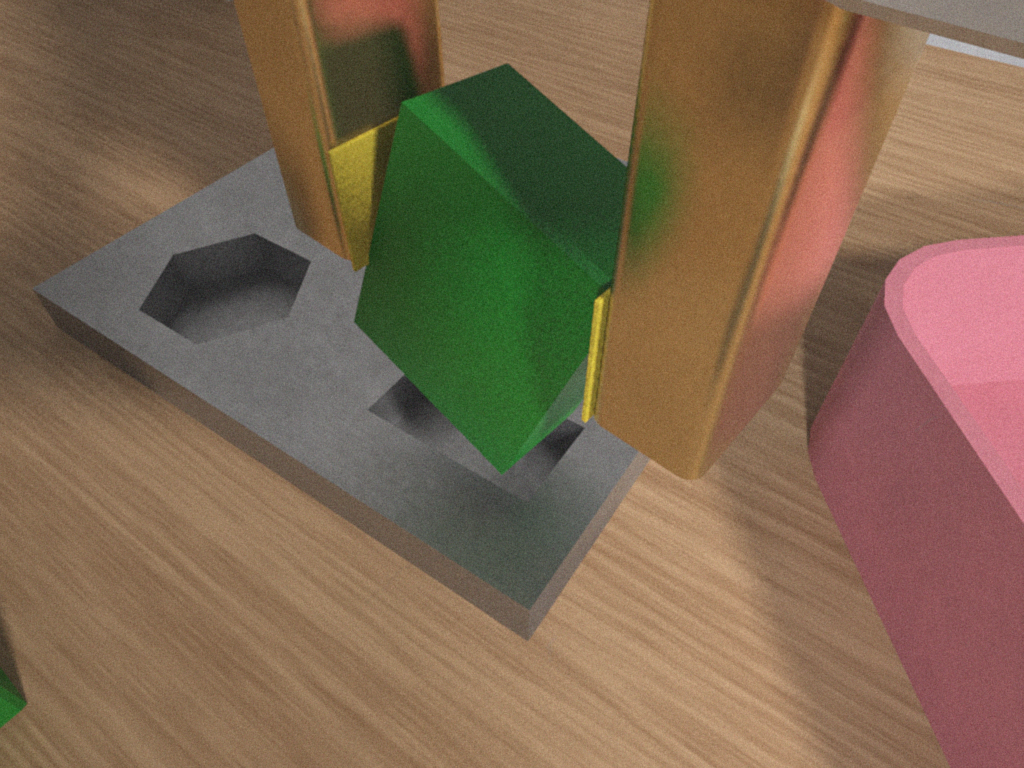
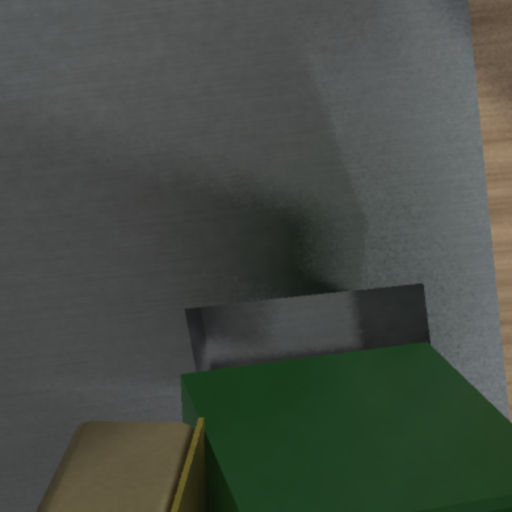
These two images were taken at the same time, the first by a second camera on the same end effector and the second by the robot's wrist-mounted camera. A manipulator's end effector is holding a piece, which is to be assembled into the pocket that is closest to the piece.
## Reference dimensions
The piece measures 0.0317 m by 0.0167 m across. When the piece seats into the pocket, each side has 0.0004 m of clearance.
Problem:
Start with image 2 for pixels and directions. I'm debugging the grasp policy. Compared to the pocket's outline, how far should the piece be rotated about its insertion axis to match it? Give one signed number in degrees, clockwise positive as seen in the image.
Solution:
-7°
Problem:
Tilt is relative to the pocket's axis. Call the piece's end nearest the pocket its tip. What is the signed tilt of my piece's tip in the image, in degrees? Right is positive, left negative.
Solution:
-18°
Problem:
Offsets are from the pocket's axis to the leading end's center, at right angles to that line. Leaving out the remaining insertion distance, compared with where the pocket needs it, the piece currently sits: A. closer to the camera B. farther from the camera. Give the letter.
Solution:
B
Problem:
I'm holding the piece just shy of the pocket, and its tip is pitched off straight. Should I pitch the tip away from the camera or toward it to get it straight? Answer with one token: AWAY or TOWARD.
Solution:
TOWARD
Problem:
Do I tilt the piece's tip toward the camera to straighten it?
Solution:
Yes.
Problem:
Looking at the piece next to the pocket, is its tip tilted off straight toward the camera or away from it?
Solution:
Its tip is tilted off away from the camera.
